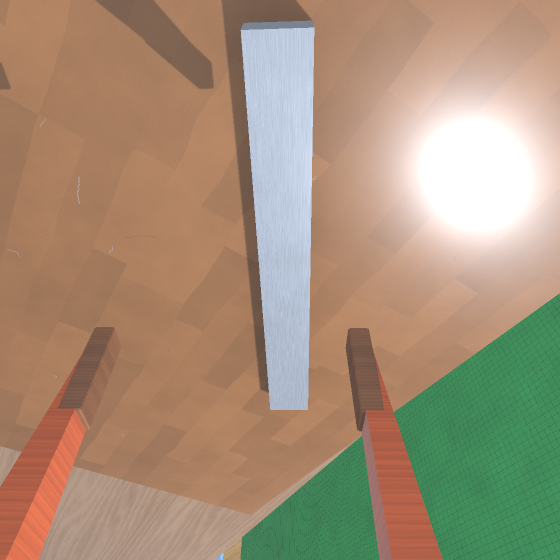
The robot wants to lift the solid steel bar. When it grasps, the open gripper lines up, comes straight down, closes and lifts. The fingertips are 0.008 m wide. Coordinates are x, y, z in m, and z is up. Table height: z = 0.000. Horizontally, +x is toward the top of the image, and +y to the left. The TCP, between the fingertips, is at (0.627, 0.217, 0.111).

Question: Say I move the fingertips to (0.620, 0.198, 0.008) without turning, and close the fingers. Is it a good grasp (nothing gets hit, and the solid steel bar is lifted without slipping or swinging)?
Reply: No.

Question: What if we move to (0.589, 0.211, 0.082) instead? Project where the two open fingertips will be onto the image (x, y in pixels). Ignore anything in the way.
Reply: (169, 347) and (345, 348)

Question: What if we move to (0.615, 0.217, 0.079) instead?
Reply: (147, 300) and (336, 300)

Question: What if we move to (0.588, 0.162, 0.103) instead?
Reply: (273, 385) and (464, 386)

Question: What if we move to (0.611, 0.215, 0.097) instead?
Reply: (142, 337) and (343, 338)

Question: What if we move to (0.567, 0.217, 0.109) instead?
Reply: (151, 424) and (333, 425)

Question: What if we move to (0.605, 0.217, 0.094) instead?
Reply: (143, 342) and (337, 343)

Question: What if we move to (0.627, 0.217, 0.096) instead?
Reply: (130, 307) and (342, 307)
